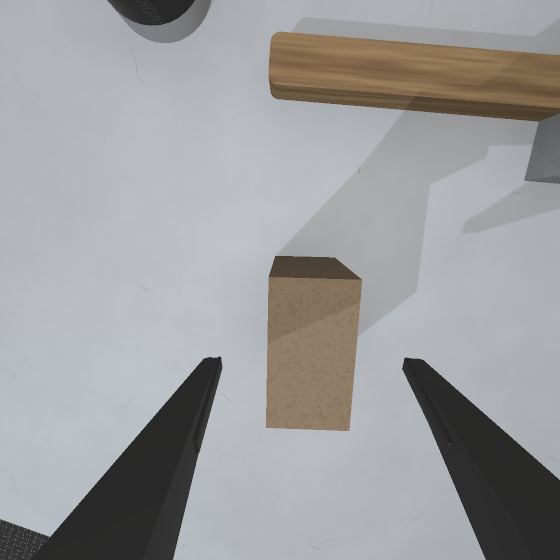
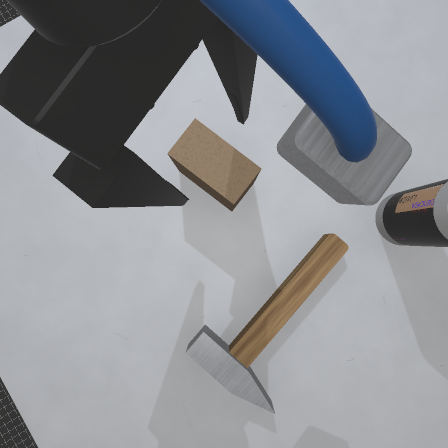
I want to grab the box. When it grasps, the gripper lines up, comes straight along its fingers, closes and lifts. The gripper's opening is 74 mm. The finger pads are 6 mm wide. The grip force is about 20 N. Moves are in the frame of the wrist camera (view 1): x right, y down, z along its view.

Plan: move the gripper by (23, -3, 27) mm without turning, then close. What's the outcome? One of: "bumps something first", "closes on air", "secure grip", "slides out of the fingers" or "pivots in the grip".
bumps something first
